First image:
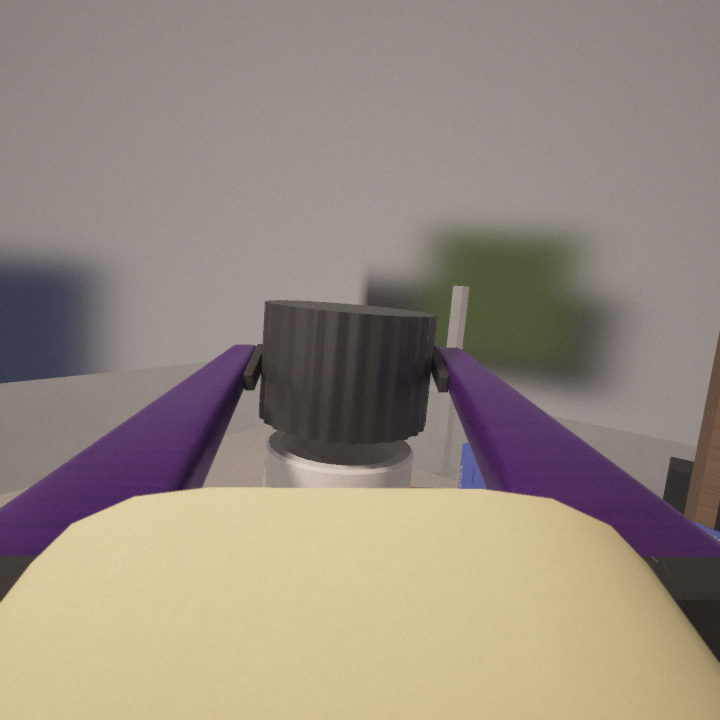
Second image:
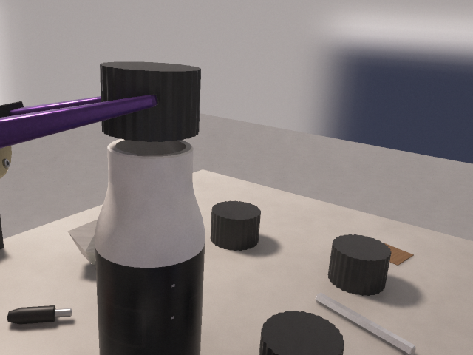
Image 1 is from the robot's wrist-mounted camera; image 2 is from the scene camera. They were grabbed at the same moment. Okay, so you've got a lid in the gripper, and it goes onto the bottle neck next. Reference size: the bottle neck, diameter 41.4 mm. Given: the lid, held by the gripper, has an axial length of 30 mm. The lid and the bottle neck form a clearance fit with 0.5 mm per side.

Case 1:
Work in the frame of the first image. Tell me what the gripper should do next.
It's lined up and straight, so guide it straight on.
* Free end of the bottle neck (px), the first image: [340, 442]
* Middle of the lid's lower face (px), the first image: [342, 416]
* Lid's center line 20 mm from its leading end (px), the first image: [348, 345]
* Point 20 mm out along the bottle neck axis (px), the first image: [345, 373]
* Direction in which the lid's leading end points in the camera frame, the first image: [-0.08, 0.99, 0.15]
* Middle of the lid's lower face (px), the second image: [151, 130]
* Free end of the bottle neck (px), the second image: [151, 145]
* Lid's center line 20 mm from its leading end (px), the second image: [151, 88]
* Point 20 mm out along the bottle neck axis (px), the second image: [151, 104]
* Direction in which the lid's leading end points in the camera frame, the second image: [-0.06, 0.95, 0.31]
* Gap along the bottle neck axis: 7.6 mm
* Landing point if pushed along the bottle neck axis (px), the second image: [151, 145]
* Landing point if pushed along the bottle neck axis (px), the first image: [340, 442]
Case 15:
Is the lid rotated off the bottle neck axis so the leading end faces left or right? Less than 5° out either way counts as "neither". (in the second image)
neither
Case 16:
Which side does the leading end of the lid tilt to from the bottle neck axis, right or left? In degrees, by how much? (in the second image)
0°
